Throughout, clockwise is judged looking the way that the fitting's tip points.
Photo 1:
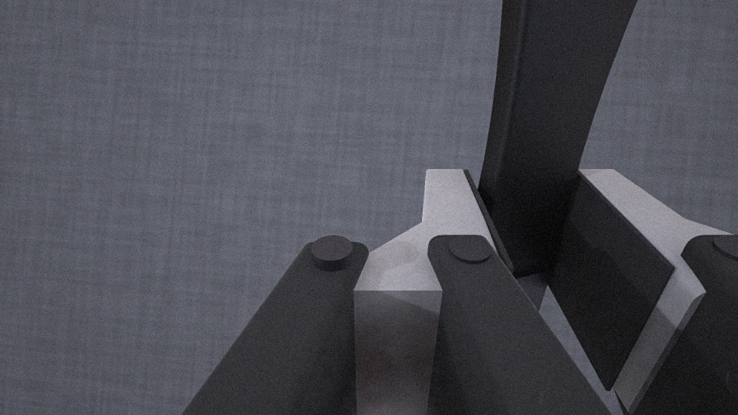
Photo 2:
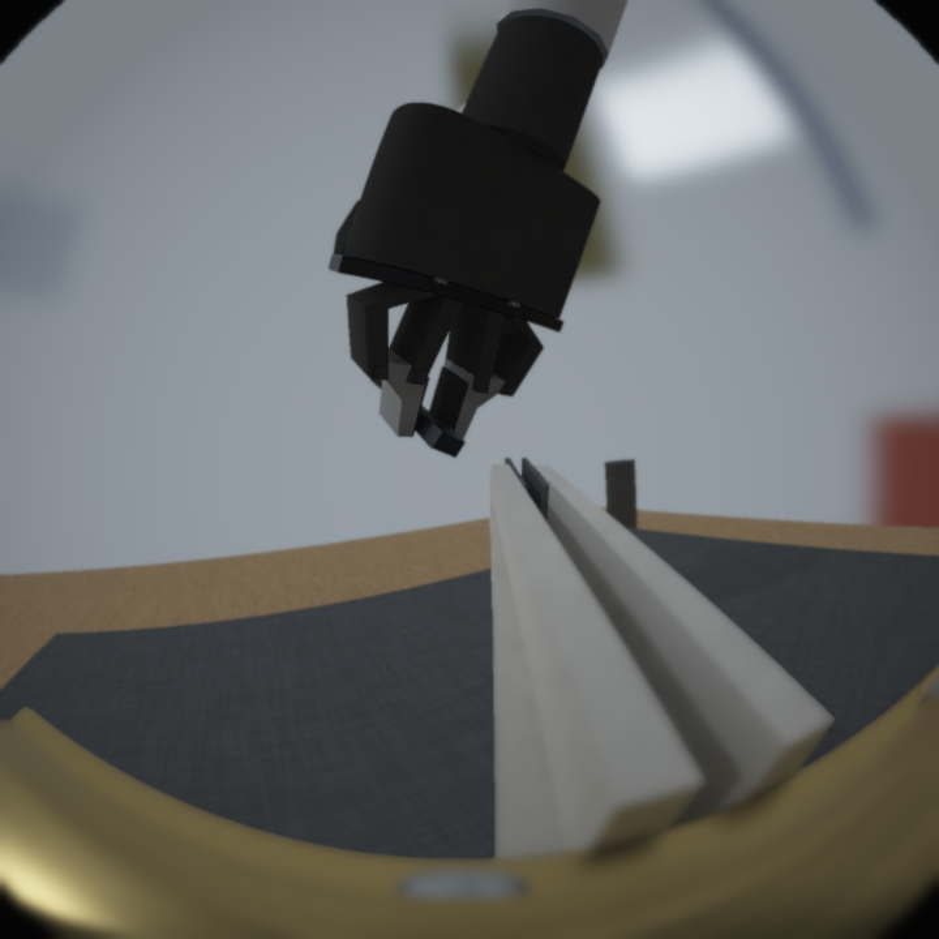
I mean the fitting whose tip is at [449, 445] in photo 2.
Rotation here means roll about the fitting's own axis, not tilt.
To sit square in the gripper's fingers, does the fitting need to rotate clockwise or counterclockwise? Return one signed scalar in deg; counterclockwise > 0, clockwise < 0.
-18
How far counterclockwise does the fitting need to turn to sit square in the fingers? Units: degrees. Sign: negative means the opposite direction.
-18
